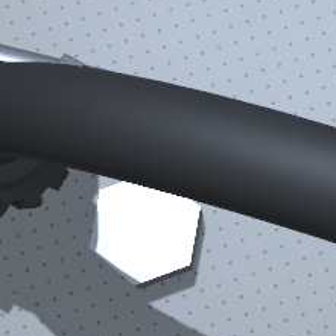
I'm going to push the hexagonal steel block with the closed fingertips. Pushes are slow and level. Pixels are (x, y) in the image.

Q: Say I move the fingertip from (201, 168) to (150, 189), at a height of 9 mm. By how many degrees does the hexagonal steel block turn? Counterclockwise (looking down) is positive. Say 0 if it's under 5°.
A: 20
